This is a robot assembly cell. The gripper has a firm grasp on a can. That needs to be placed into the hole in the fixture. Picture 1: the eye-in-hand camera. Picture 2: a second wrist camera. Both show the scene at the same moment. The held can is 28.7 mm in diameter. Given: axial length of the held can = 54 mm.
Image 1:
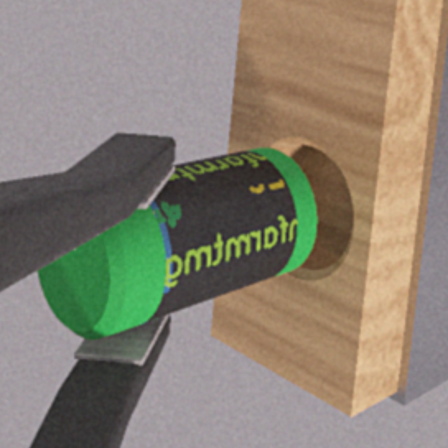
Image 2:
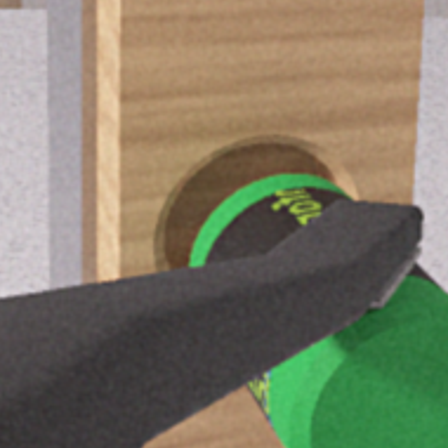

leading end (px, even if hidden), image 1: [277, 207]
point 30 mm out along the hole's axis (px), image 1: [201, 235]
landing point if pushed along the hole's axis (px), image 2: [265, 237]
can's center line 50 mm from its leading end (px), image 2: [392, 397]
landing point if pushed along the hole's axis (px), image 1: [297, 202]
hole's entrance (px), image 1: [300, 208]
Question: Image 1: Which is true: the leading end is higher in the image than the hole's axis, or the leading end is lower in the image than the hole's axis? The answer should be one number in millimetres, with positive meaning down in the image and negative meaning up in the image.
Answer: -1.5
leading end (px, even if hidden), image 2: [278, 253]
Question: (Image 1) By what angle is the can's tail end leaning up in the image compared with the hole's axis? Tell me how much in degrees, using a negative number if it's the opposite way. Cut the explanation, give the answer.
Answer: 0
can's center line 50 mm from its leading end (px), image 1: [88, 259]
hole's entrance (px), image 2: [260, 231]
